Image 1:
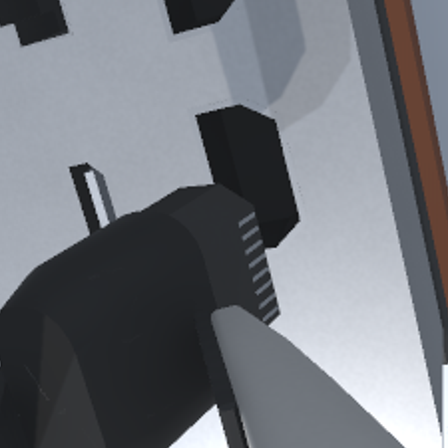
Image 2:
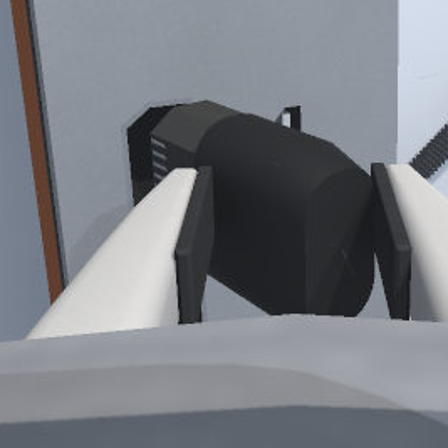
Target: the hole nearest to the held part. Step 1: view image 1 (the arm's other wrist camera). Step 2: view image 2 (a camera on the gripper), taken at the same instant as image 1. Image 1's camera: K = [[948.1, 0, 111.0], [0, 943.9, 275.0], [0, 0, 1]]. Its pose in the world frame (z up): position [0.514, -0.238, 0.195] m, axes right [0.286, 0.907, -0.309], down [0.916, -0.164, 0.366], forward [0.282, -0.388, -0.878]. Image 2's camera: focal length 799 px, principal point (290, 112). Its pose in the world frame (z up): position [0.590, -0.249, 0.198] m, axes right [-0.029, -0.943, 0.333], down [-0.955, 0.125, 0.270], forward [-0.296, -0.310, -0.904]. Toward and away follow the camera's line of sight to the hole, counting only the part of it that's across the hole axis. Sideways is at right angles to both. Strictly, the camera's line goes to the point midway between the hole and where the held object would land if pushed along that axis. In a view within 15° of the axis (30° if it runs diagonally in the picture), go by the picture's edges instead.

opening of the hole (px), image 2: (161, 165)
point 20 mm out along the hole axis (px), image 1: (219, 227)
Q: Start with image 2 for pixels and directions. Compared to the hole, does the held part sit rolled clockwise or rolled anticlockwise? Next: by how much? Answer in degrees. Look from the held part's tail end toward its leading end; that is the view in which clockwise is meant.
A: 1 deg clockwise
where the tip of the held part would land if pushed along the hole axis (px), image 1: (259, 215)
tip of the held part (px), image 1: (233, 260)
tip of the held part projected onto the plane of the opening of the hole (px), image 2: (159, 135)
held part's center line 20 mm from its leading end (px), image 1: (135, 335)
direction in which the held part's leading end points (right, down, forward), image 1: [0.60, -0.40, 0.69]
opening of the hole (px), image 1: (250, 178)
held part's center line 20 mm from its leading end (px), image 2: (266, 213)
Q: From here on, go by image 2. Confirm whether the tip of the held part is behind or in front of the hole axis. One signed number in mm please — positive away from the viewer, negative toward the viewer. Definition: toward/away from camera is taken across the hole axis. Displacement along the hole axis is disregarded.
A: -4.7
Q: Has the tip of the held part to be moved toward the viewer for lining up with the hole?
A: no
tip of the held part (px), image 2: (181, 170)
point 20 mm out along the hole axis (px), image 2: (187, 211)
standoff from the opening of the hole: 17.3 mm
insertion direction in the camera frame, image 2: [-0.33, -0.27, 0.90]
